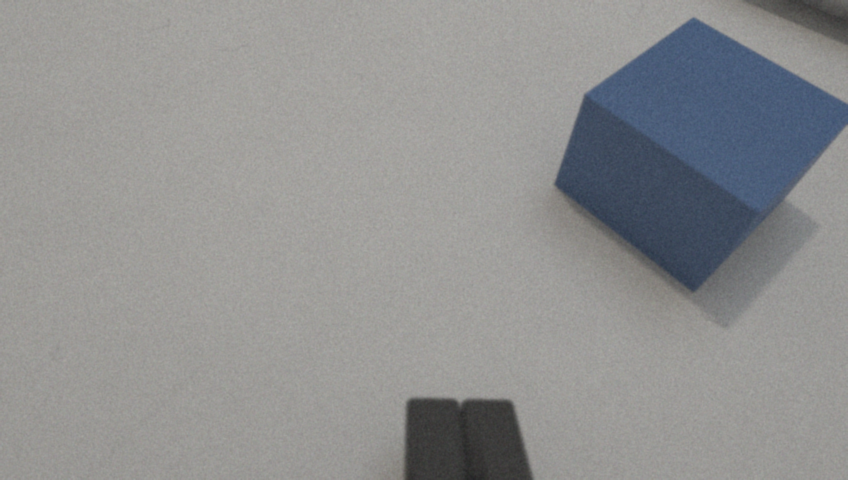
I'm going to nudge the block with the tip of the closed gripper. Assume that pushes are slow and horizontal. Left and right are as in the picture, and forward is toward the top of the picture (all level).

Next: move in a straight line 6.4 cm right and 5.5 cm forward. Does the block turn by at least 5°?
Yes

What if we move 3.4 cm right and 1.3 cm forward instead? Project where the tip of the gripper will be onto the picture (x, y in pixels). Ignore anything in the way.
(639, 359)
